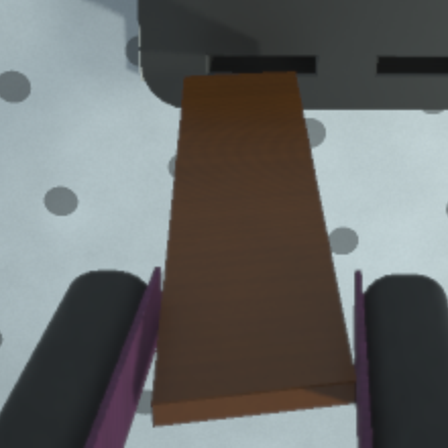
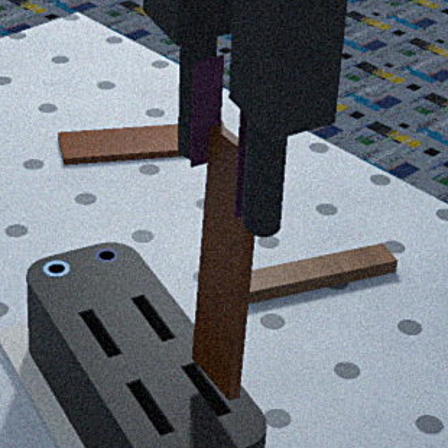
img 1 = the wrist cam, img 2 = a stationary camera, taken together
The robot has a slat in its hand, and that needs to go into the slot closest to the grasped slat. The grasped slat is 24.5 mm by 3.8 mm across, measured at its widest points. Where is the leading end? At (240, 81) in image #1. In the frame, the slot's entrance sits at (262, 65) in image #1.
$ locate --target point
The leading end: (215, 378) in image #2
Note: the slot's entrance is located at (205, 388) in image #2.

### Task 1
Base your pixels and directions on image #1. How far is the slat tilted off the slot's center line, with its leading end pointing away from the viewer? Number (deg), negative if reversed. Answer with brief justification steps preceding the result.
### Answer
If it were straight, the slat would be seen about 24° from end-on
It's seen about 28° from end-on
Its back end leans 28 - 24 = 4° away from the viewer, so its leading end points toward the viewer
So: -4
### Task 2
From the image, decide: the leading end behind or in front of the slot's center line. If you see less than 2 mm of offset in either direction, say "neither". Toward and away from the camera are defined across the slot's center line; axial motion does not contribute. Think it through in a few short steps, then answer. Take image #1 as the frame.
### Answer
Image #1: leading end at (240, 81), slot at (262, 65)
Image #2: leading end at (215, 378), slot at (205, 388)
Let g be the gap along the axis, d the offset away from image #1's camera, and s the offset to the right in image #1
s ≈ -4.3 mm
In image #1 it looks 3.9 mm out along the axis: 0.38 g + 0.92 d + 0.03 s = 3.9
In image #2 it looks 3.4 mm out along the axis: 0.75 g + 0.25 d + 0.62 s = 3.4
Solving: g = 7.7 mm, d = 1.2 mm
So: neither
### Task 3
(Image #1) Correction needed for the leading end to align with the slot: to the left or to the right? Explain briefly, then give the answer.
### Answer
Leading end at (240, 81), slot at (262, 65)
Gap along the axis ≈ 7.7 mm
Pushed straight in, it lands at (243, 67)
Its miss has a component of 18.7 px to the left
Scale that way ≈ 4.31 px/mm
Offset = 18.7 / 4.31 = 4.3 mm
So: right
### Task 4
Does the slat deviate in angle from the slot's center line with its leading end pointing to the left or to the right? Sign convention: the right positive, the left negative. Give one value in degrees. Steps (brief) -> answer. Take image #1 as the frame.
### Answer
Leading end at (240, 81)
50 mm back along its center line: (247, 230)
If it were straight, that would be at (216, 209)
The difference has a component of 33.8 px to the right
At about 6.33 px/mm, that's 33.8 / 6.33 = 5.3 mm
Its back end leans asin(5.3 / 50) = 6° that way, so its leading end points to the left
So: -6
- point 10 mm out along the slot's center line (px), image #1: (260, 82)
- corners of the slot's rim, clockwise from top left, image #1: (208, 56), (315, 57), (315, 74), (208, 73)
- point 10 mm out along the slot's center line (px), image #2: (207, 364)
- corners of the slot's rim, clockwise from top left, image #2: (182, 367), (193, 363), (230, 411), (218, 415)
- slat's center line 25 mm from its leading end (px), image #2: (221, 309)
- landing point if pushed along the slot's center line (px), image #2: (213, 397)
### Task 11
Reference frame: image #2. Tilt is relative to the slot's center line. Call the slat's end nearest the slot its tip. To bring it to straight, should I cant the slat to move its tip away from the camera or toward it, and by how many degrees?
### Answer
Tip away from the camera, 7°
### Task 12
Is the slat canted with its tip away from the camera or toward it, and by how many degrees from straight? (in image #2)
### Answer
Tip toward the camera, 7°
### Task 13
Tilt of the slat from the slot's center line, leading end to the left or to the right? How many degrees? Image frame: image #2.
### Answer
left, 1°
